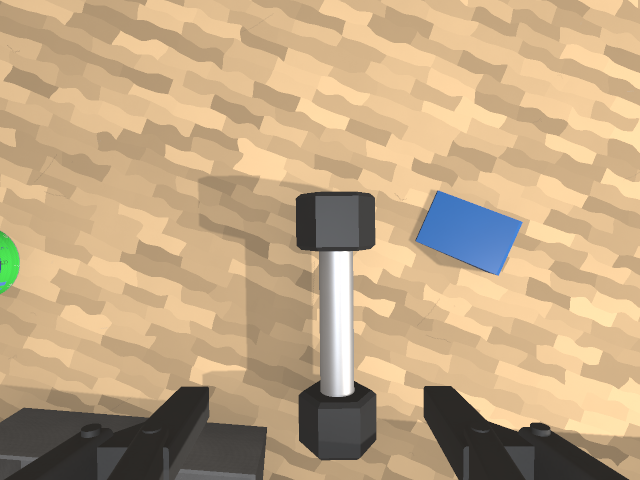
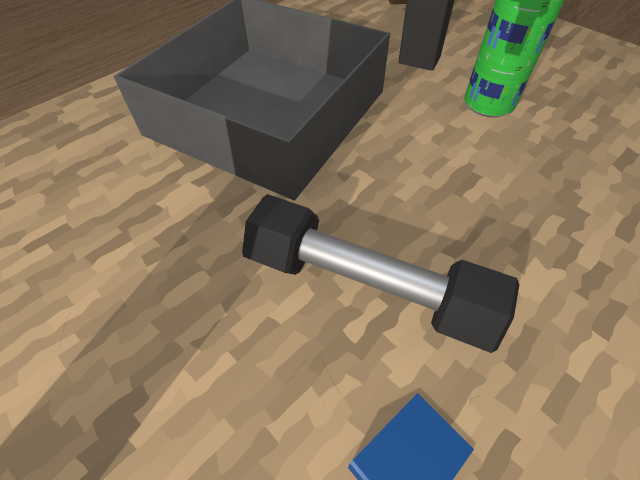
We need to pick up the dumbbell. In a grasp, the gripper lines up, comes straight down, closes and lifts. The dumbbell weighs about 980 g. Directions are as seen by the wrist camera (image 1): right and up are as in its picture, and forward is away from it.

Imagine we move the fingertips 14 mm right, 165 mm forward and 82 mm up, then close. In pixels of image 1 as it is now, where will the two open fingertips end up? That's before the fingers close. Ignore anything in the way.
[288, 199] and [389, 199]

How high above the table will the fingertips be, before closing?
21 mm

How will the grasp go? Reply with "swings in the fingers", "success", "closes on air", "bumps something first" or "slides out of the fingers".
swings in the fingers
